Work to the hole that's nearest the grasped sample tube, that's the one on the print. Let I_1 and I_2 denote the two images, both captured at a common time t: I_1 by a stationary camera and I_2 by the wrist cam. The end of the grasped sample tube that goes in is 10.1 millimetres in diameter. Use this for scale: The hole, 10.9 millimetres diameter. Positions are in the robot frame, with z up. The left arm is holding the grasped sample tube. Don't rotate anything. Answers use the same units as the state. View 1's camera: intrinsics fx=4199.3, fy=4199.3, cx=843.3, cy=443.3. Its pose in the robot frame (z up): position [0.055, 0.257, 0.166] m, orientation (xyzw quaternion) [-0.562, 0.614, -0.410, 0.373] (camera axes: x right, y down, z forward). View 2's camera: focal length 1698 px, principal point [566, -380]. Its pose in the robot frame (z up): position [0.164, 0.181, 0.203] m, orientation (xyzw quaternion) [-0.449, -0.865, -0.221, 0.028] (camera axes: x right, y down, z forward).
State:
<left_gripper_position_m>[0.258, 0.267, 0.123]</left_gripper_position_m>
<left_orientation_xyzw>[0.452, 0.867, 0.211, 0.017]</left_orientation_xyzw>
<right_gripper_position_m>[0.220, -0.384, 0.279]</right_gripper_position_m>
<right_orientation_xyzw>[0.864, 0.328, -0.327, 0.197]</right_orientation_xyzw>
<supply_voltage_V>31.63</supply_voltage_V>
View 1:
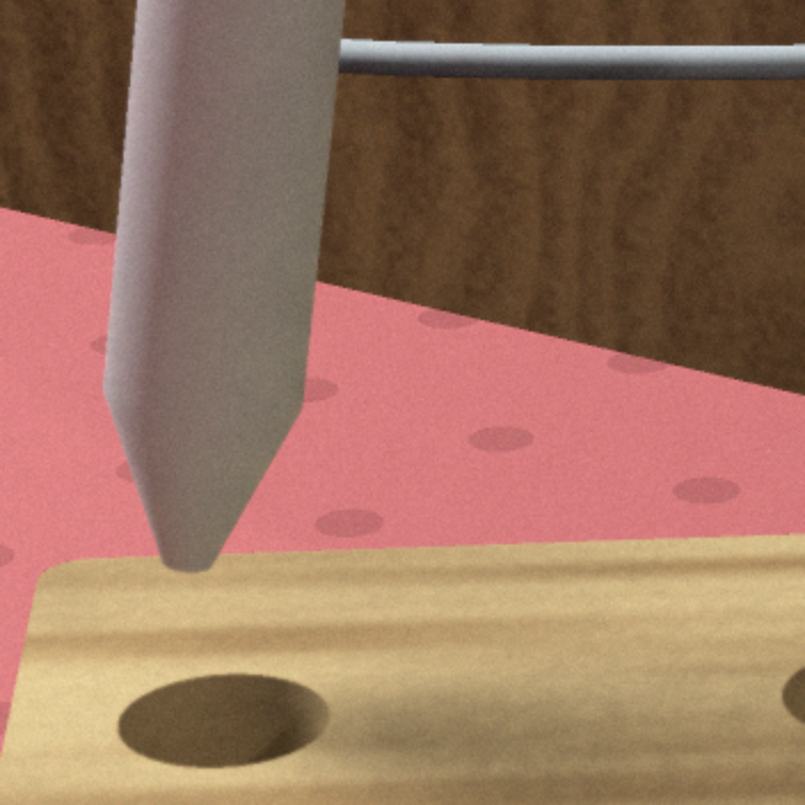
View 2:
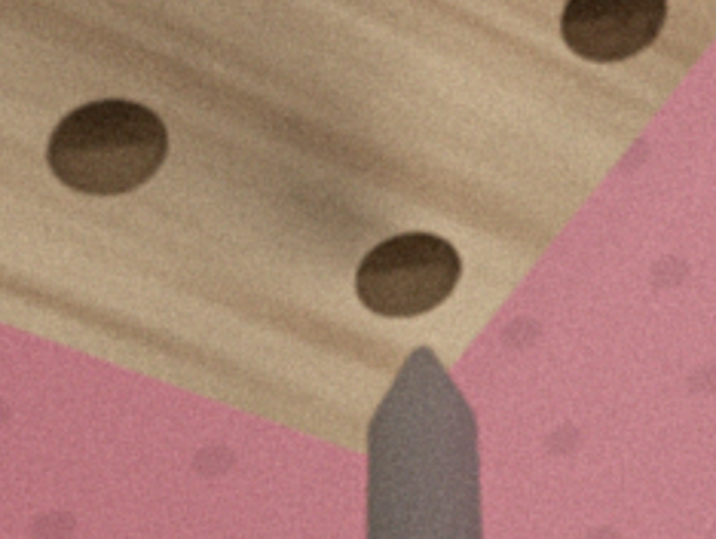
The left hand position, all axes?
[0.258, 0.267, 0.123]
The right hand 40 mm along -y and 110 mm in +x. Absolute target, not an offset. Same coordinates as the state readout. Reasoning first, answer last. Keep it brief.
Now at [0.220, -0.384, 0.279]
Move by [0.110, -0.040, 0.000]
x: 0.220 + 0.110 = 0.330
y: -0.384 - 0.040 = -0.424
z: 0.279 + 0.000 = 0.279
Final answer: [0.330, -0.424, 0.279]
